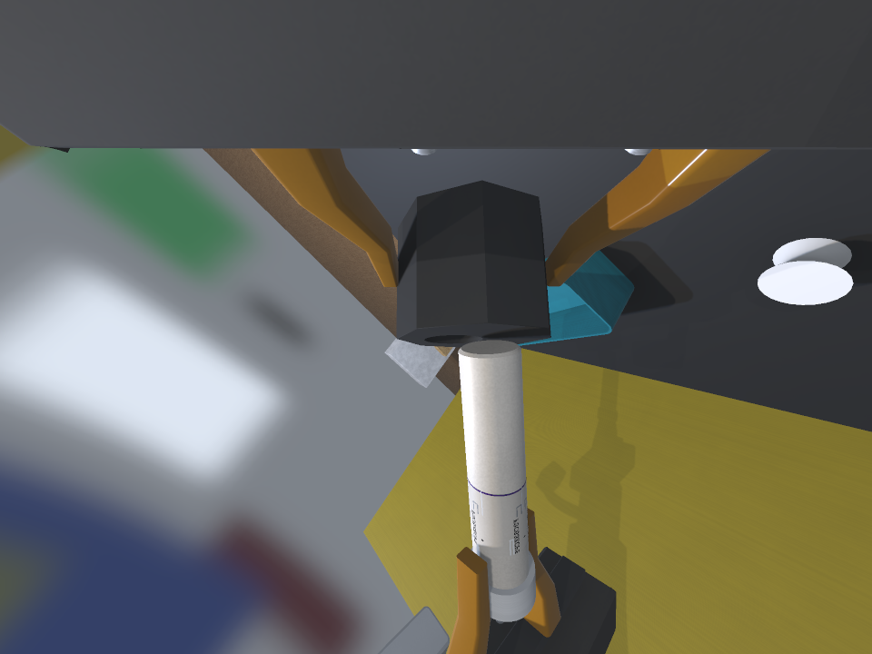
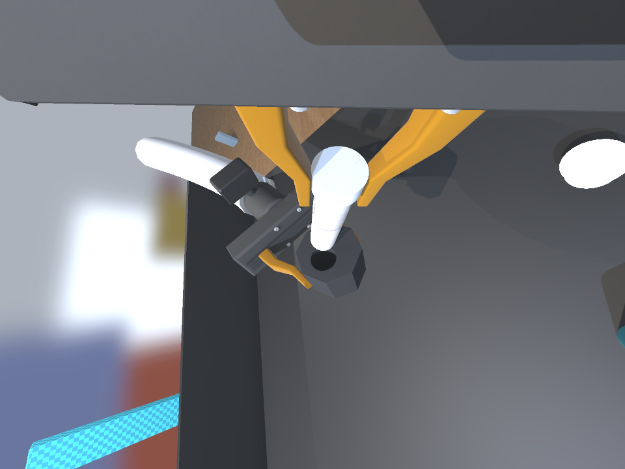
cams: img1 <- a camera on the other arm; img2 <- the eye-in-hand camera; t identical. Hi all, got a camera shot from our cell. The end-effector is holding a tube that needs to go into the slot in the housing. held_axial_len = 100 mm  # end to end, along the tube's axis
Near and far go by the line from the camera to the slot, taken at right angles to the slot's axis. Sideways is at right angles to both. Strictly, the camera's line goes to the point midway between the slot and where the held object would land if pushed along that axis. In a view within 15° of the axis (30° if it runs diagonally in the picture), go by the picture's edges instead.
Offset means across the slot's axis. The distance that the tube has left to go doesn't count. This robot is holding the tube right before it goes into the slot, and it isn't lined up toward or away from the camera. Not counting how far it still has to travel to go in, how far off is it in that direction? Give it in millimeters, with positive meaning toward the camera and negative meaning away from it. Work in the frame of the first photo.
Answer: +10.5 mm
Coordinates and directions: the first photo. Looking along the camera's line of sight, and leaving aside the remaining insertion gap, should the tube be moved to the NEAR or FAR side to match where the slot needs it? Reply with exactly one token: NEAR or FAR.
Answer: FAR
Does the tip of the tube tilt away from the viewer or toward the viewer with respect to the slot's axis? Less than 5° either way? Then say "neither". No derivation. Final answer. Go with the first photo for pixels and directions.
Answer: toward
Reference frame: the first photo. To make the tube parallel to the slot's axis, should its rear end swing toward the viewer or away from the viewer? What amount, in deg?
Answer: 21° toward
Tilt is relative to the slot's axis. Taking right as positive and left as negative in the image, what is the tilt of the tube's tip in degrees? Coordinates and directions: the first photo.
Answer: -2°
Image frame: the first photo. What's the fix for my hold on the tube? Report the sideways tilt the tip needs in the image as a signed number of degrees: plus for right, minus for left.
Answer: 2°
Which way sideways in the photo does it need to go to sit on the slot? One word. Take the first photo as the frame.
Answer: left
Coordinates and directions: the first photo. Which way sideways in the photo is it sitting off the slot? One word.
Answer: right
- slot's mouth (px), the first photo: (453, 339)
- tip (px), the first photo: (489, 346)
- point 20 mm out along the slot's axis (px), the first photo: (454, 392)
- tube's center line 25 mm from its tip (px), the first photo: (492, 413)
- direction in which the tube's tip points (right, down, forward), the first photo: [-0.08, -0.98, -0.18]
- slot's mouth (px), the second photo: (323, 258)
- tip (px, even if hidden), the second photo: (322, 238)
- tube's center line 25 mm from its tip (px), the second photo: (325, 228)
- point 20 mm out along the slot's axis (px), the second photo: (317, 247)
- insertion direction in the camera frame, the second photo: [0.27, 0.51, 0.82]
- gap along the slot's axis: 0.43 cm
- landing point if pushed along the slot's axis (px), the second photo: (324, 241)
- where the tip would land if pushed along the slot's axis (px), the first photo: (488, 334)
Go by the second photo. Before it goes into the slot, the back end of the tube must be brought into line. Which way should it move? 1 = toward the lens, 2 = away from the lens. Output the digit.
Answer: 2
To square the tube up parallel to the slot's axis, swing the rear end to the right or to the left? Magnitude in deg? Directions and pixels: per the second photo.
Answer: 11° left
